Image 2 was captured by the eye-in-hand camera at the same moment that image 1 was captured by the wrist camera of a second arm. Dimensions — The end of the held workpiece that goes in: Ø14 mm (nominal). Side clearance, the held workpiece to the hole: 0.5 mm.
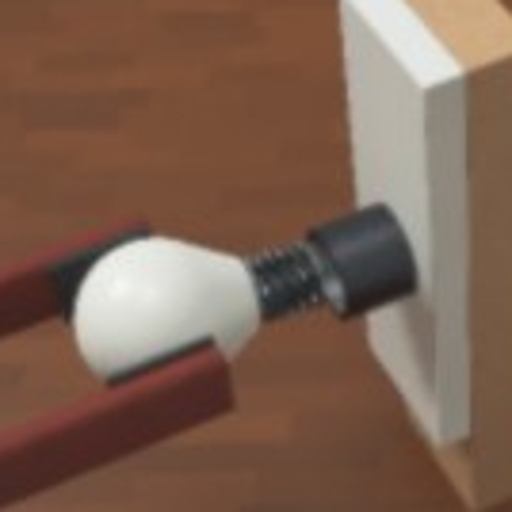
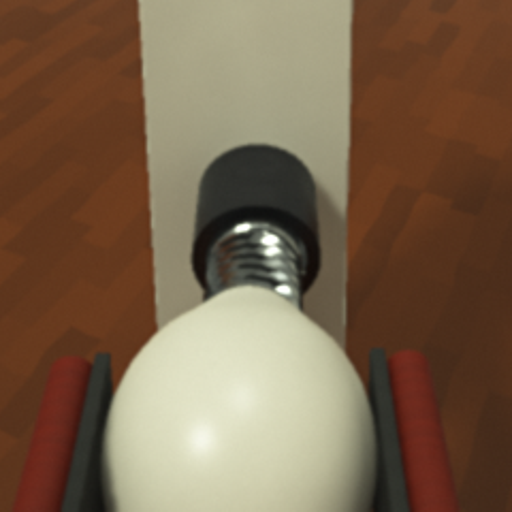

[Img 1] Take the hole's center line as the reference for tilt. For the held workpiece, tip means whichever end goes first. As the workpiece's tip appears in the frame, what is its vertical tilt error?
Tip tilted down
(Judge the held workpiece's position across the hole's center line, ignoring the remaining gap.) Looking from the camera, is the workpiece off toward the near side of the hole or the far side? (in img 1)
Near side
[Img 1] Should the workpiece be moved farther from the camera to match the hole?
Yes
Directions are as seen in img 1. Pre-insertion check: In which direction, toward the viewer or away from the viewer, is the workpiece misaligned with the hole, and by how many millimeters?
Toward the viewer, 1.7 mm
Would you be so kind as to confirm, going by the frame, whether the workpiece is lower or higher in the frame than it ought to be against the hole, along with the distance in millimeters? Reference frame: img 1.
Higher, 1.4 mm
